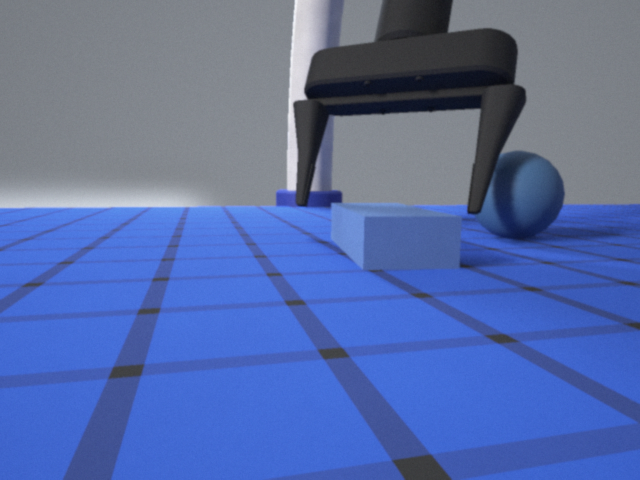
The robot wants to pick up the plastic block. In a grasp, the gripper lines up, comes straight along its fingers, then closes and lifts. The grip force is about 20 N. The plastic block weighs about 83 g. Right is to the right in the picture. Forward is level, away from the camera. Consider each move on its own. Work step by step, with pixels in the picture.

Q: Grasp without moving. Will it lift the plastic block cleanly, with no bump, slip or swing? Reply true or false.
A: Open fingertips: [305, 205] and [467, 212]
Their height above the table: 19 mm
Way in: clear.
The fingers overlap it by 5 mm from their tips.
They only catch its edge, so the first finger pushes it aside.
Answer: false

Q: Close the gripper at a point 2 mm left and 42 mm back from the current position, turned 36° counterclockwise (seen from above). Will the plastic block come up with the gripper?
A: Open fingertips: [287, 214] and [478, 214]
Their height above the table: 19 mm
Way in: clear.
The fingers overlap it by 5 mm from their tips.
Width at the pads: 41 mm
Once gripped, the pads press on it head-on.
Weight: about 83 g
Center of mass: [383, 229]
The pads can hold that.
Answer: Yes

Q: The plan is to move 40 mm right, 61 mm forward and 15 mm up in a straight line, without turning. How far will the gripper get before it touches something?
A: Path of the gripper's tip: [379, 209] to [422, 184]
Height above the table: 19 mm to 34 mm
After 18 mm, a finger hits the ball at [497, 168].
Answer: About 18 mm

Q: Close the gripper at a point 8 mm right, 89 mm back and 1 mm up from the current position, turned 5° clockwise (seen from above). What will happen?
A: Open fingertips: [320, 215] and [560, 230]
Their height above the table: 20 mm
Way in: clear.
The fingers overlap it by 4 mm from their tips.
They meet a corner or a slope.
That's too steep for friction to hold.
Answer: It slips out as the fingers close.

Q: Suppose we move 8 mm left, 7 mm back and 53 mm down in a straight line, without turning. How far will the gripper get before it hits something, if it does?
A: Path of the gripper's tip: [379, 209] to [366, 294]
Height above the table: 19 mm to -33 mm
After 19 mm, a finger hits the table at [301, 234].
Answer: About 19 mm

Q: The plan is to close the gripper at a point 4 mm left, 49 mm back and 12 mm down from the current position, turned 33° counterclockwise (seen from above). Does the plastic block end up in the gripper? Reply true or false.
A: Open fingertips: [280, 239] and [479, 238]
Their height above the table: 7 mm
Way in: clear.
The fingers overlap it by 19 mm from their tips.
Width at the pads: 41 mm
Once gripped, the pads press on it head-on.
Weight: about 83 g
Center of mass: [383, 229]
The pads can hold that.
Answer: true

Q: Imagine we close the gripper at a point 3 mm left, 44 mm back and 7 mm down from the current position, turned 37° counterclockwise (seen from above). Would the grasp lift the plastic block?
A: Open fingertips: [284, 229] and [476, 227]
Their height above the table: 12 mm
Way in: clear.
The fingers overlap it by 13 mm from their tips.
Width at the pads: 42 mm
Once gripped, the pads press on it head-on.
Weight: about 83 g
Center of mass: [383, 229]
The pads can hold that.
Answer: Yes.
